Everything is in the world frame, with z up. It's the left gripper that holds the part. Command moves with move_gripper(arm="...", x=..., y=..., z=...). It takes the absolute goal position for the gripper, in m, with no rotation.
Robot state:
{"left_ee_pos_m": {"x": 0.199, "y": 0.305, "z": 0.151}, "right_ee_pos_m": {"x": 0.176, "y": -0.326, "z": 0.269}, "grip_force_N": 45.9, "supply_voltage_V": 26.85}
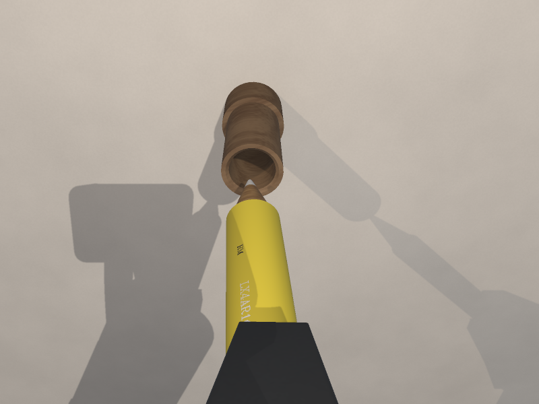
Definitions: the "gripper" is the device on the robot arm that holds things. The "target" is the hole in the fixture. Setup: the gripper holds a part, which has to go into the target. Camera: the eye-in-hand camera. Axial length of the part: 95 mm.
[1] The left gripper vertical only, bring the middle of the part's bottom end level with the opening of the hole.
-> move_gripper(arm="left", x=0.199, y=0.305, z=0.145)

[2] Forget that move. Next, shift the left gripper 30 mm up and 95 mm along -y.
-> move_gripper(arm="left", x=0.199, y=0.210, z=0.181)
